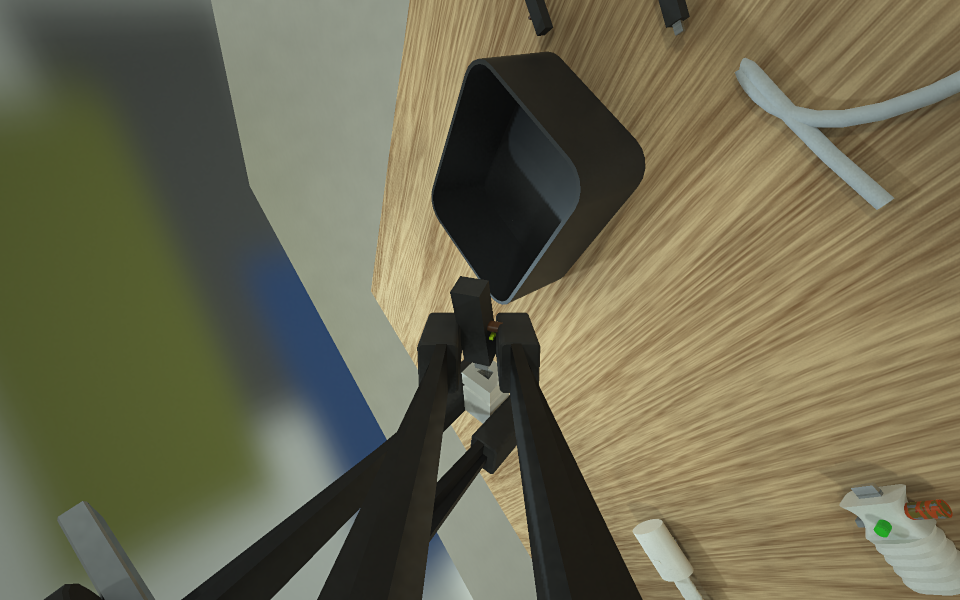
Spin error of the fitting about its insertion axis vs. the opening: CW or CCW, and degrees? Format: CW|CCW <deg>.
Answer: CCW 20
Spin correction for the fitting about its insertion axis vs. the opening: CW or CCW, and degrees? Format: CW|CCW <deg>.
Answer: CW 20
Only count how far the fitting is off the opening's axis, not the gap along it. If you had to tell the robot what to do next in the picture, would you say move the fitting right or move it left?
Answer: I'd say move it right.
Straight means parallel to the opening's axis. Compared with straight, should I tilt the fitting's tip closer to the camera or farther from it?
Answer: Farther from the camera.
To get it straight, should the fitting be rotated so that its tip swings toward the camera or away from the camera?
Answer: Away from the camera
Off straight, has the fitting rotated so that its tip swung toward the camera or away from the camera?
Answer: Toward the camera
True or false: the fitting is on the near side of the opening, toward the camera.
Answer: True
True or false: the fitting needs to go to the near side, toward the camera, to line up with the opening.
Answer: False
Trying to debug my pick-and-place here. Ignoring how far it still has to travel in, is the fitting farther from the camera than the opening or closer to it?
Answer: Closer
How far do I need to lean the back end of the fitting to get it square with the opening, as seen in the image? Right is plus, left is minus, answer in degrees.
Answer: 5°
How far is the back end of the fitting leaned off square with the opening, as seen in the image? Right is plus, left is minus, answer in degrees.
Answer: -5°
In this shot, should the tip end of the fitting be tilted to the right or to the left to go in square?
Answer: It should be tilted to the left.
